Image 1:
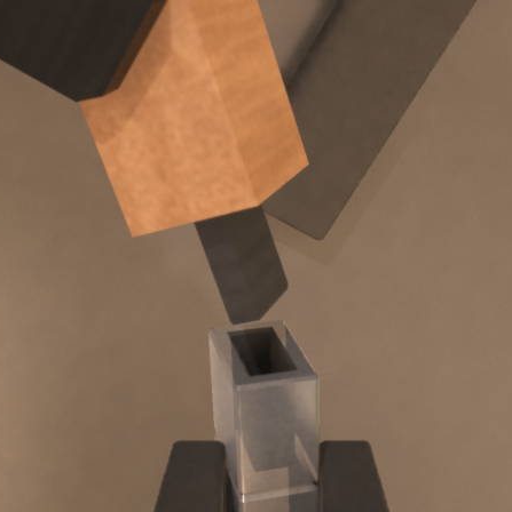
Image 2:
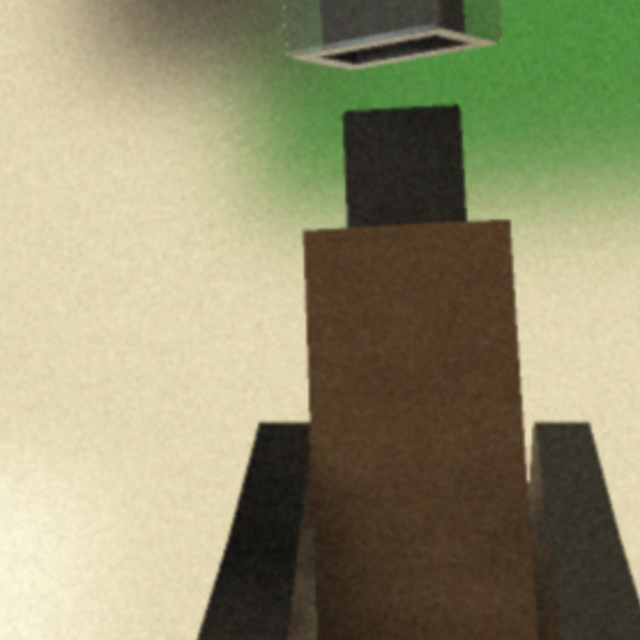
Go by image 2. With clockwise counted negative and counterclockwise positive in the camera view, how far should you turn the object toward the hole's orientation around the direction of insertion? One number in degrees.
+34°
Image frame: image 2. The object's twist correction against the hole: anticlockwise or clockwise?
The twist correction is anticlockwise.
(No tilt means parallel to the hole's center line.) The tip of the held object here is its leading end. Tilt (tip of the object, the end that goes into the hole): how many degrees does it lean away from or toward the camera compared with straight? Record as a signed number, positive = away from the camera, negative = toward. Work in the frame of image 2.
18°
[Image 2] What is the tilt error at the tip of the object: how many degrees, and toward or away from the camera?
18° away from the camera
